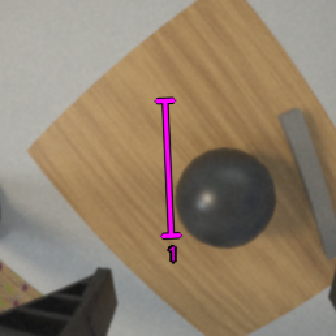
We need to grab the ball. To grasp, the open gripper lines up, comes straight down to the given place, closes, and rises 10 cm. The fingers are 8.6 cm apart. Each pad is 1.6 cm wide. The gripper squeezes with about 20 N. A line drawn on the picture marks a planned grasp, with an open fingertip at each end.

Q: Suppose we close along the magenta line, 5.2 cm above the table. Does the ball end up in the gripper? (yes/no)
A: no
